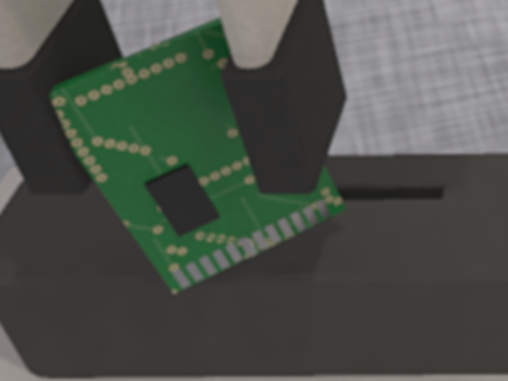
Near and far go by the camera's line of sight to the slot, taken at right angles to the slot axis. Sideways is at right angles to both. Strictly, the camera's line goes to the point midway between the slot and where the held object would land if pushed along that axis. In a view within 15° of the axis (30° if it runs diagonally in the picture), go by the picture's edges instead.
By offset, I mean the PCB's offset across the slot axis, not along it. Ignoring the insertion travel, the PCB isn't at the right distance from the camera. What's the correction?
Move it farther from the camera.

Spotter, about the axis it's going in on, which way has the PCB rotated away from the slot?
Counterclockwise

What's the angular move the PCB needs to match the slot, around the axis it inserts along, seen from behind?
31 degrees clockwise

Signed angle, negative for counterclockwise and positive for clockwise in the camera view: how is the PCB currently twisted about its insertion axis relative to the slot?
-31°

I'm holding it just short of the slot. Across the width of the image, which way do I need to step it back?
To the right.

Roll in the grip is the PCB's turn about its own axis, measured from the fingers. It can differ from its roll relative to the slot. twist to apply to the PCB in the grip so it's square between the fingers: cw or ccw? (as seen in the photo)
cw

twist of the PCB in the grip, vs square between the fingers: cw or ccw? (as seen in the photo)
ccw

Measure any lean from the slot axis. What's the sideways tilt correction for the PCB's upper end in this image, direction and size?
Right, 8°

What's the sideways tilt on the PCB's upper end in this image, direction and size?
Left, 8°
